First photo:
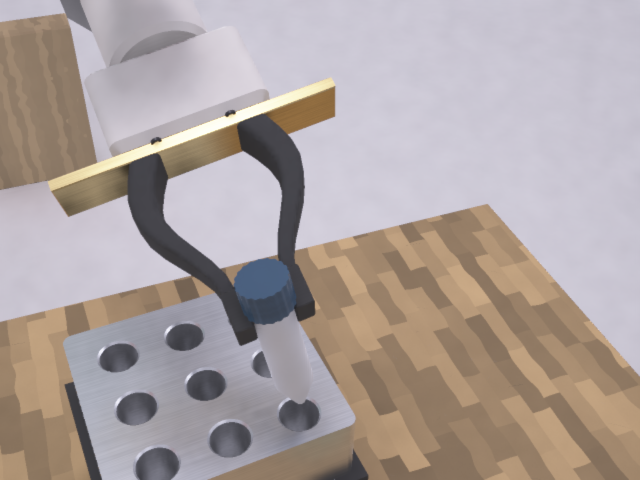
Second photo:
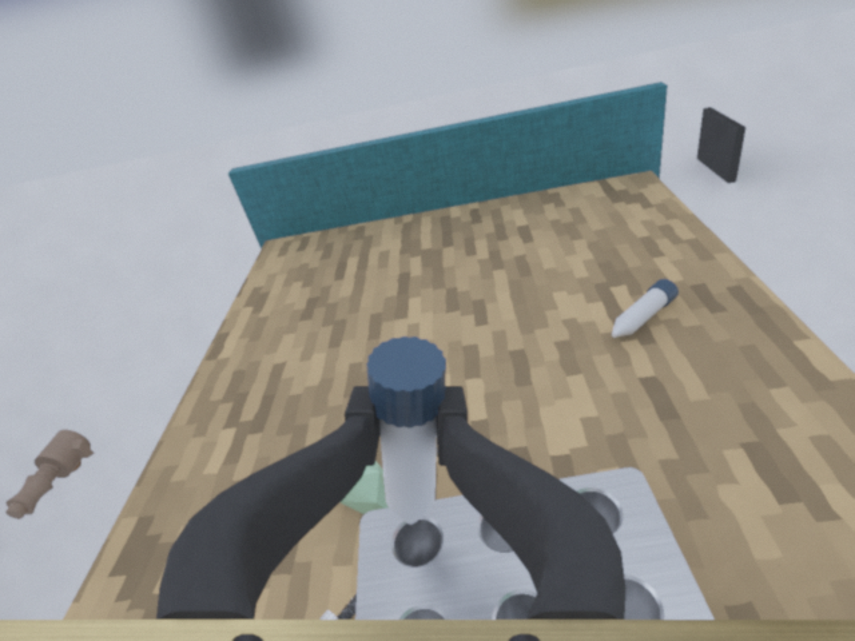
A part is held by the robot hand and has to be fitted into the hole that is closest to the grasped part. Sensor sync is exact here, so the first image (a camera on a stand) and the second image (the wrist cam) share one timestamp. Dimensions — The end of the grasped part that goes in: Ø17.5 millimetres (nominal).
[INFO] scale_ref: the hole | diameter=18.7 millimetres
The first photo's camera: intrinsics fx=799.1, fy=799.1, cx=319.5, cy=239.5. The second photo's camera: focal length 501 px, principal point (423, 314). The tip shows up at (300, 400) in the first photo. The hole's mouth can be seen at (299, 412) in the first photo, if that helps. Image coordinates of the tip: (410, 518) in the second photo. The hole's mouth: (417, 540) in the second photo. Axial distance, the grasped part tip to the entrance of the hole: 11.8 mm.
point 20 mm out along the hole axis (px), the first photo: (299, 385)
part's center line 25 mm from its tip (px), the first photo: (289, 366)
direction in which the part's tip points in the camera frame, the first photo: [0.17, 0.72, 0.68]
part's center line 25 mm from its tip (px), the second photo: (409, 479)
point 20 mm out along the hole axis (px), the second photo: (406, 511)
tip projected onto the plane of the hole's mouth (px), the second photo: (417, 535)
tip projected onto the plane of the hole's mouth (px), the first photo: (300, 416)
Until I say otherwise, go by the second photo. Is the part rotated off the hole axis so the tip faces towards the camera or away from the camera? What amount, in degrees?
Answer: 5° away
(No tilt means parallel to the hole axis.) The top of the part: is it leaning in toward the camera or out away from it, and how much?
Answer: In toward the camera, 5 degrees
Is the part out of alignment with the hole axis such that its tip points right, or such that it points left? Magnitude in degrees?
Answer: 10° left
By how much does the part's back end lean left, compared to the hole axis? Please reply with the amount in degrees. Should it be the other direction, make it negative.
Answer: -10
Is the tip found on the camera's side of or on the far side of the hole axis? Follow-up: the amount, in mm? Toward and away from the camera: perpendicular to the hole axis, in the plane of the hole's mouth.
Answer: 2 mm to the far side
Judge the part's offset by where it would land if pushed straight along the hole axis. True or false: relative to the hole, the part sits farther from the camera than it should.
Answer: True
